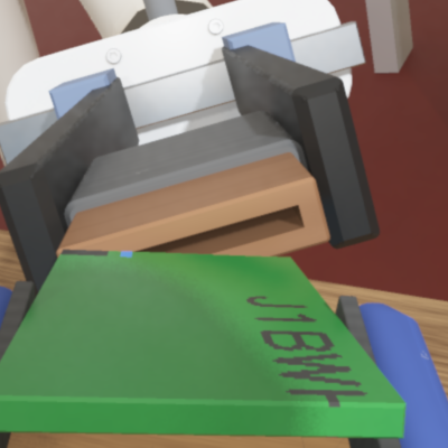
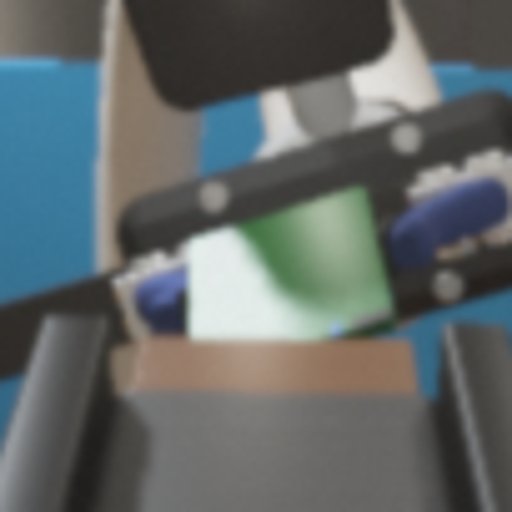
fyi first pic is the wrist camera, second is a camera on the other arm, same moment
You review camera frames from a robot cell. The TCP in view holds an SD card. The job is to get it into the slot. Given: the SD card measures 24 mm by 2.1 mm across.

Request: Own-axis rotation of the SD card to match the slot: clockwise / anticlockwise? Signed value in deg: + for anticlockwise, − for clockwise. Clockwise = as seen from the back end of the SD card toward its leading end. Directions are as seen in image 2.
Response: 19
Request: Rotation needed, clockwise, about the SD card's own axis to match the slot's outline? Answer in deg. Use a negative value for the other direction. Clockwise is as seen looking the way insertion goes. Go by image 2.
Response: -19
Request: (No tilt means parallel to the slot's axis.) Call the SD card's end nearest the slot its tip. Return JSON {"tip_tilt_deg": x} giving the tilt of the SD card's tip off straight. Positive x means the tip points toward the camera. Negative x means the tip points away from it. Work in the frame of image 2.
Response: {"tip_tilt_deg": -5}
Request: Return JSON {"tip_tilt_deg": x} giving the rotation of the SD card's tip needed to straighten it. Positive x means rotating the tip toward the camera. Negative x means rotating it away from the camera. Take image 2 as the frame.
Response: {"tip_tilt_deg": 5}
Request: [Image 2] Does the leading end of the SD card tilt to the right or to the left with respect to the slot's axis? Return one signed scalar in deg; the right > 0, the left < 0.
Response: 3
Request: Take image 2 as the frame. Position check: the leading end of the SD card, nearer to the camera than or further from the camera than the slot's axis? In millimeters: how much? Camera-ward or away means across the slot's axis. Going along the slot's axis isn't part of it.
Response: Further, 0.1 mm
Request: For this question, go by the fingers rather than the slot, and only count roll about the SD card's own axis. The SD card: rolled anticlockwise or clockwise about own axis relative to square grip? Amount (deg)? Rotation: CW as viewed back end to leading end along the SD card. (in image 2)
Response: 0 degrees
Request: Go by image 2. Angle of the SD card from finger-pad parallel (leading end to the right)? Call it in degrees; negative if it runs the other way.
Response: 2
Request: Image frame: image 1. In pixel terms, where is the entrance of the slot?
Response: (194,246)
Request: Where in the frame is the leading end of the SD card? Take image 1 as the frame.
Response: (177,262)
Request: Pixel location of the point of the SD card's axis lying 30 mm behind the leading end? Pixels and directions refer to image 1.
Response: (195,401)
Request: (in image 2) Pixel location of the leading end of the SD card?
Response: (293,355)
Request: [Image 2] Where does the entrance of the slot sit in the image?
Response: (276,367)
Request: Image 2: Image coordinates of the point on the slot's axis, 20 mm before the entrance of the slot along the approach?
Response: (277,288)
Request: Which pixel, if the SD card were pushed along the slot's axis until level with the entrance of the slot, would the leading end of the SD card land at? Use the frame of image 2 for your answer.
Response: (293,368)
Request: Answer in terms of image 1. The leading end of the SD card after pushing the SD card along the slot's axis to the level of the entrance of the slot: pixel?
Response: (177,252)
